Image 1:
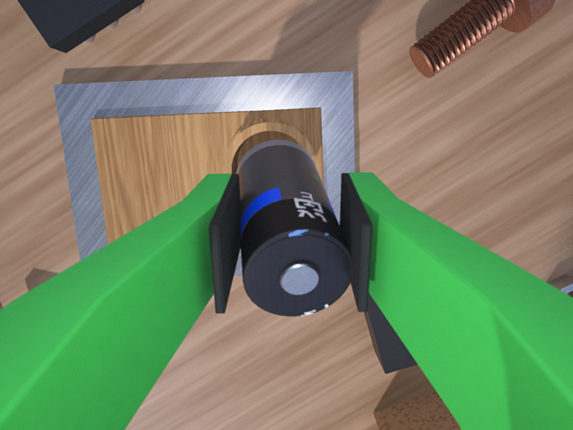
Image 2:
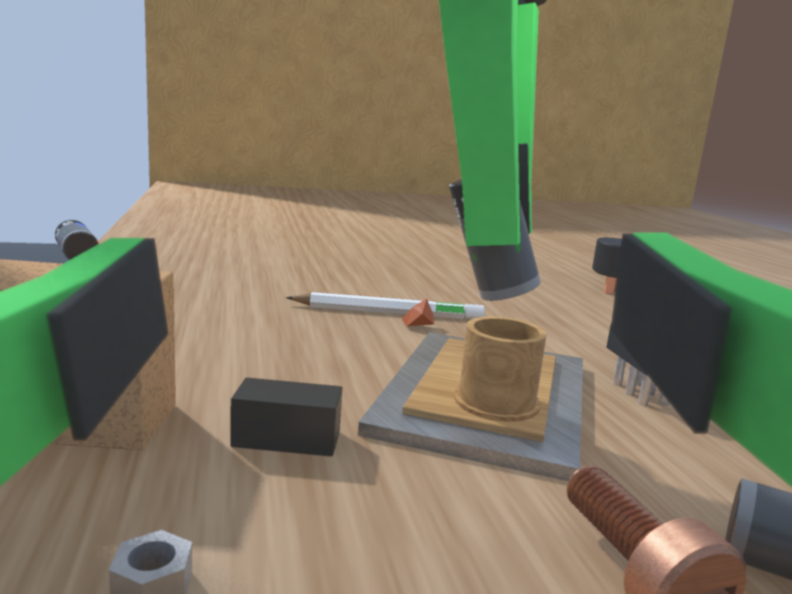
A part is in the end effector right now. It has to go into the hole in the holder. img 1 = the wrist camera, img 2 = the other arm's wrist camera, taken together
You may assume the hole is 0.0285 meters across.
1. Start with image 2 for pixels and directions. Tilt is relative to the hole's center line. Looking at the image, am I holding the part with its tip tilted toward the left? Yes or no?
No
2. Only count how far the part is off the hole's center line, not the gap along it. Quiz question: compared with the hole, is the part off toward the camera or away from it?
Toward it
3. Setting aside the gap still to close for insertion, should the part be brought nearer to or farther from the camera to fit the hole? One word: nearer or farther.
farther
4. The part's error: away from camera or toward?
Toward the camera.
